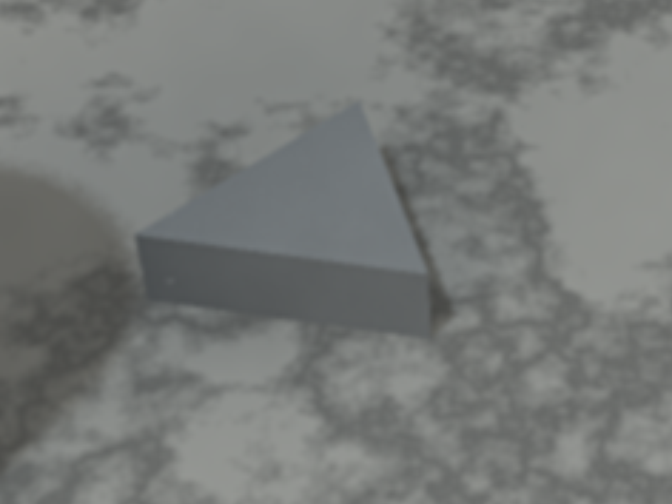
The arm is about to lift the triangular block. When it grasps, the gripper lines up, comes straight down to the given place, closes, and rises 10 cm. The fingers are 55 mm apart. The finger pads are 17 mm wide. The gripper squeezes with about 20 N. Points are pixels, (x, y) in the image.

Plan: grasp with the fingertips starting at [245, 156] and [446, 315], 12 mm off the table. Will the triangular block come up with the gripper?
Yes.
